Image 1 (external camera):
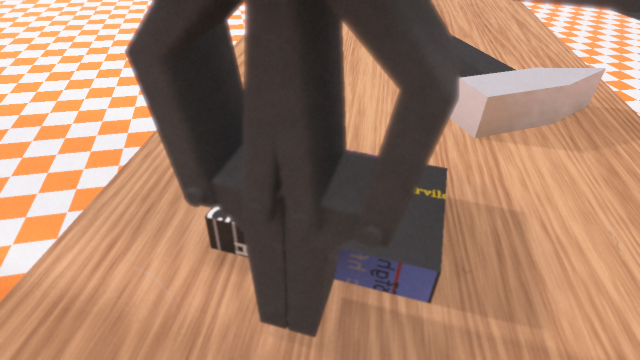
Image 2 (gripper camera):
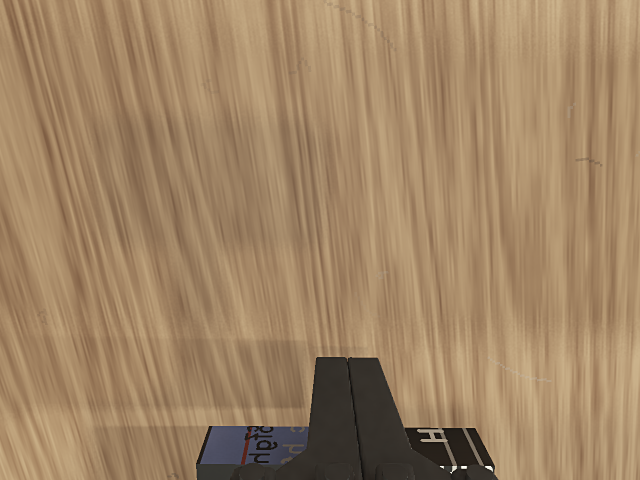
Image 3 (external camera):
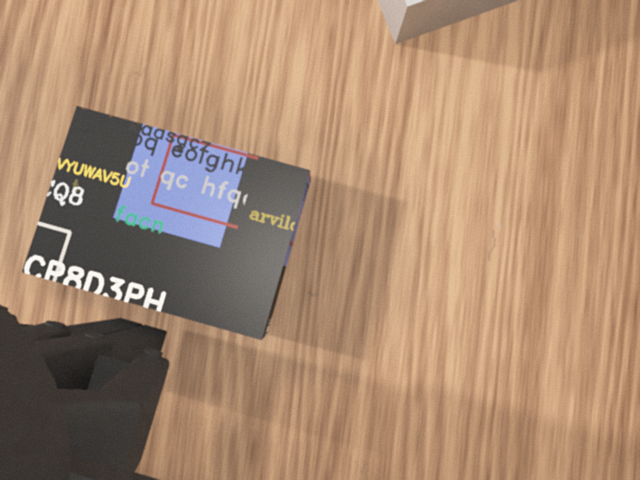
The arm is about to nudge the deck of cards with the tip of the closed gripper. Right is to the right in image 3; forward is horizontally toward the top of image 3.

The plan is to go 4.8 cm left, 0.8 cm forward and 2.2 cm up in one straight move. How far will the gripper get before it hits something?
All the way
